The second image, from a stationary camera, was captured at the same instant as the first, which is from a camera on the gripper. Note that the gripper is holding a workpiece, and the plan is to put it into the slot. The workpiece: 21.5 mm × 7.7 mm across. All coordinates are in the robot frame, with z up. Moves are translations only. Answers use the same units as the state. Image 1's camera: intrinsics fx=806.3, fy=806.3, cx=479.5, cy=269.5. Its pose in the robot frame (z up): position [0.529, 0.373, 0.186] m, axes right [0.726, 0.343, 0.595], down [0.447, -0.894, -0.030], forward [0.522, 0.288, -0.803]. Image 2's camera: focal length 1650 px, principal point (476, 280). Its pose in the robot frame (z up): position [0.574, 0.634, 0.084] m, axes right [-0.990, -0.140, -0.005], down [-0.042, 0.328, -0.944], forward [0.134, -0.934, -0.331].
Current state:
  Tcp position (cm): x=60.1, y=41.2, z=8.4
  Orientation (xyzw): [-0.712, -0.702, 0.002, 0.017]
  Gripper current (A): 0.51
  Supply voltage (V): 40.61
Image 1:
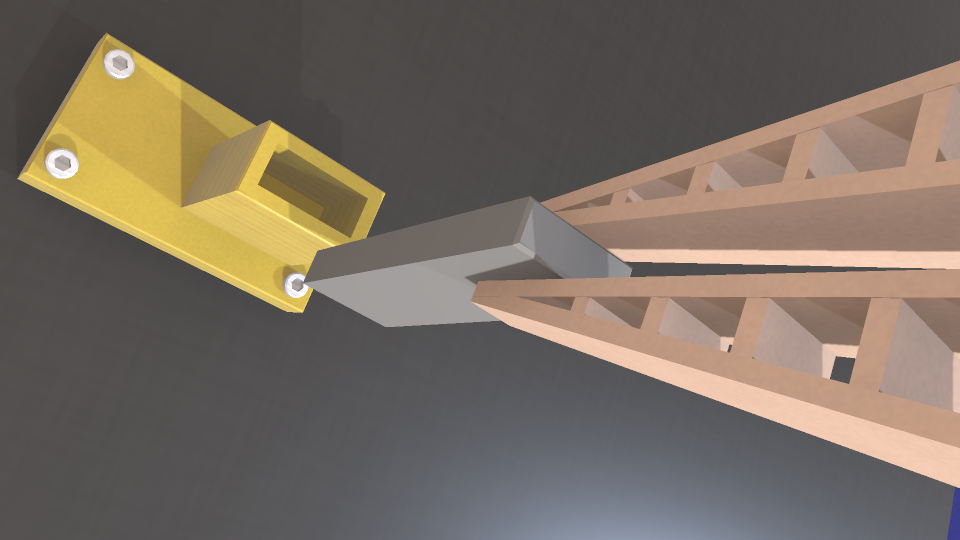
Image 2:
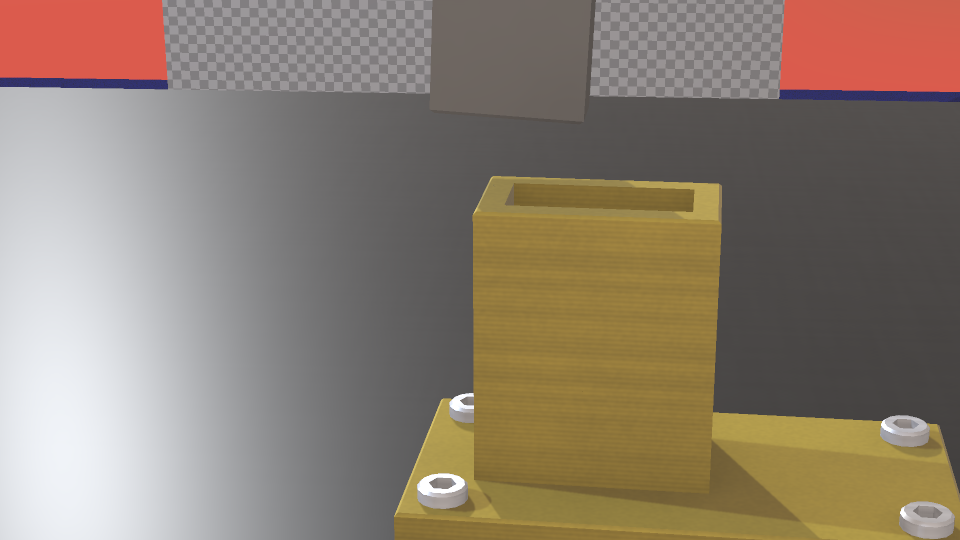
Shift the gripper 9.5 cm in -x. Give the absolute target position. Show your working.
Now at x=60.1, y=41.2, z=8.4
Move by x=-9.5, y=0.0, z=0.0
x: 60.1 - 9.5 = 50.6
y: 41.2 + 0.0 = 41.2
z: 8.4 + 0.0 = 8.4
=> x=50.6, y=41.2, z=8.4
